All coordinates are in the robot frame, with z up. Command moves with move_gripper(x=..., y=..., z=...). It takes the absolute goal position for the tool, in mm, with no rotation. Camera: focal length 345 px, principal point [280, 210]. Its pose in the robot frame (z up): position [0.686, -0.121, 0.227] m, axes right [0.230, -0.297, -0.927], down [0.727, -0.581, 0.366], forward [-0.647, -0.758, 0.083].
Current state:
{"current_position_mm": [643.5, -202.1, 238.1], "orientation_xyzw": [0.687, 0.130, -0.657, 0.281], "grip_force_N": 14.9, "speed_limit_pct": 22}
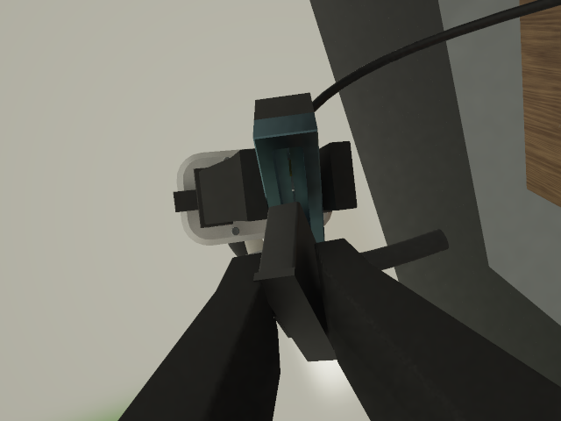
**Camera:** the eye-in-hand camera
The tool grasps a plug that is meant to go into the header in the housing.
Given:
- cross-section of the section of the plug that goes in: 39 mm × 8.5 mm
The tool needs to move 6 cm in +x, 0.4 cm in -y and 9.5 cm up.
move_gripper(x=703.5, y=-206.1, z=333.1)
